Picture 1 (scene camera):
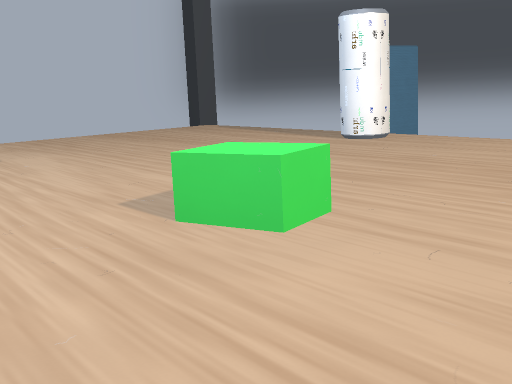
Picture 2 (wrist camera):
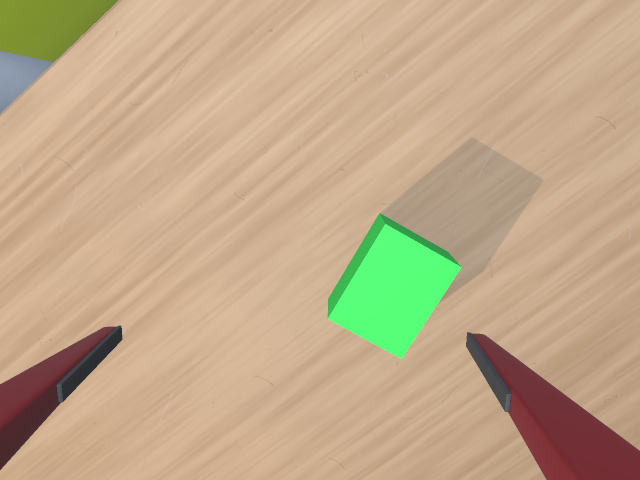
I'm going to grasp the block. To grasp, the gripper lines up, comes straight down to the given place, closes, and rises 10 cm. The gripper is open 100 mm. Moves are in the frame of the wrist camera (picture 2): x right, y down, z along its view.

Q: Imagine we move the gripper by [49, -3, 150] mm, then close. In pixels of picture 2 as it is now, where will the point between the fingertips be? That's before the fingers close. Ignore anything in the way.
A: [392, 282]

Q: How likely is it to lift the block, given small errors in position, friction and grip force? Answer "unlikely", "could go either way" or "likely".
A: likely
